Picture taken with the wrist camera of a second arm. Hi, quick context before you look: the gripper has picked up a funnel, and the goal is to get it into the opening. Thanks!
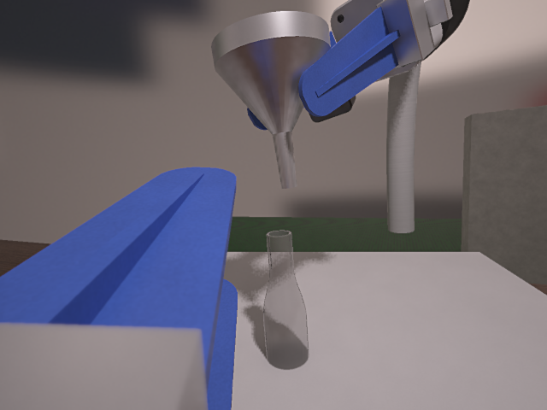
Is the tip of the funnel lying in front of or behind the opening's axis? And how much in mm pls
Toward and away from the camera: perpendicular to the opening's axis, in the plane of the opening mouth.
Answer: Hard to tell from this view: probably between 12.0 mm in front and 1.0 mm in front. I'd look again from closer, or from another side.
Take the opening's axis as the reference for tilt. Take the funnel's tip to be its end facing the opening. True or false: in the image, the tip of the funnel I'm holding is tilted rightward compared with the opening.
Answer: True
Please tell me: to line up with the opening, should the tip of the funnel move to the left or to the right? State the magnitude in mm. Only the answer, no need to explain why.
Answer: Left, 8.0 mm
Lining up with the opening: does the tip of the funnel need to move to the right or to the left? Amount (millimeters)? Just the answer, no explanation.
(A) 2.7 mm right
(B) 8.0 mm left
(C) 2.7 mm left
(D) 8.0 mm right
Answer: B
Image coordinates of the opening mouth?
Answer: (278, 233)
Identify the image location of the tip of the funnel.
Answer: (289, 187)
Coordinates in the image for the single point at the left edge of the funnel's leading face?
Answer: (281, 188)
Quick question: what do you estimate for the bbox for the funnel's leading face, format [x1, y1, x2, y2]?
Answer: [281, 186, 296, 188]
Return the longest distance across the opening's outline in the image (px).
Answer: 21 px
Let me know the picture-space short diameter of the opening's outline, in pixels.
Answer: 5 px
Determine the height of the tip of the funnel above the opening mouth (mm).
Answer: 28.1 mm
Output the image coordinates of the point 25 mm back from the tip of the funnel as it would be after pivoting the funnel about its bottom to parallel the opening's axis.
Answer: (286, 143)
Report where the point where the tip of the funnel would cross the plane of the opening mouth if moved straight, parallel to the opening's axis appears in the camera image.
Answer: (292, 234)
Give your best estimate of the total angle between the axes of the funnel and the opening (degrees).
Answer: 4 degrees
